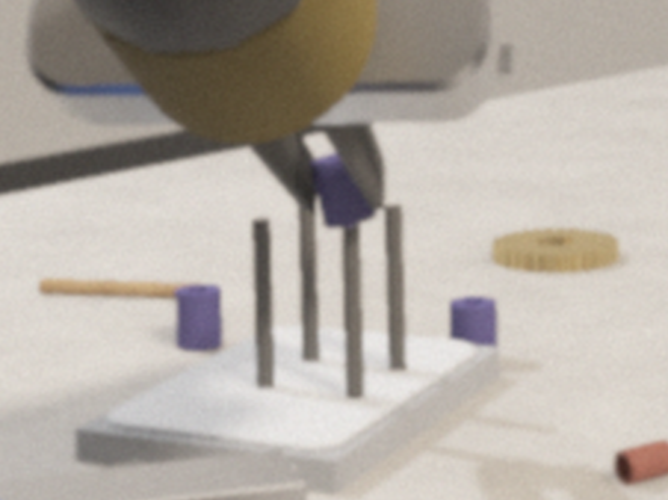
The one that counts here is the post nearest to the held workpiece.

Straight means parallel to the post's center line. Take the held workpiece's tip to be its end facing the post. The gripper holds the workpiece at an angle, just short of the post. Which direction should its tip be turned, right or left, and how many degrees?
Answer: Left, 11 degrees
